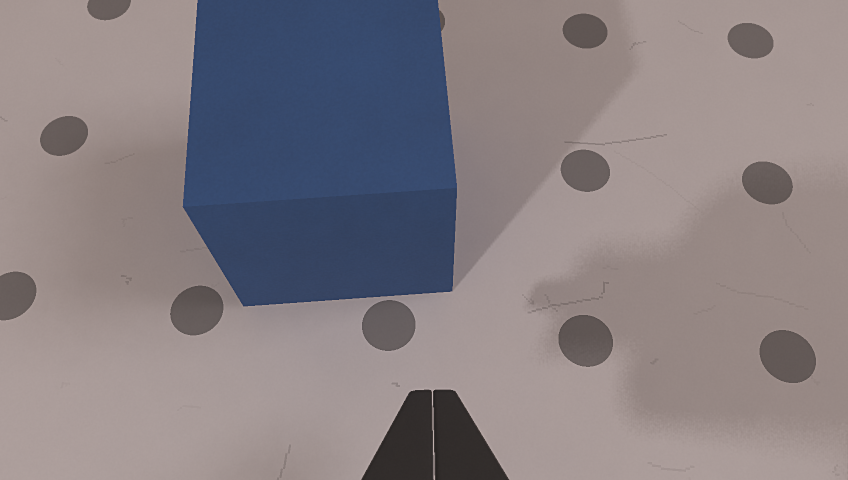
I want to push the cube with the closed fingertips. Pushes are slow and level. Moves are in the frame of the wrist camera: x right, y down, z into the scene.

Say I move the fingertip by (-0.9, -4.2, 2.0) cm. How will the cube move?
It slides, and turns counterclockwise by about 5° (seen from above).

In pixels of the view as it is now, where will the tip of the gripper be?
(393, 202)

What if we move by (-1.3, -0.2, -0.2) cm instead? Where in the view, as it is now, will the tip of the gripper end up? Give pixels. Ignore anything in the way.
(370, 387)

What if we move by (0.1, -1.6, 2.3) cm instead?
(434, 311)

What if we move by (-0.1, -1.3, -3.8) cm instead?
(430, 360)

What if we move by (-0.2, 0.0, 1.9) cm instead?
(421, 380)

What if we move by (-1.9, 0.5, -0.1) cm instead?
(341, 421)
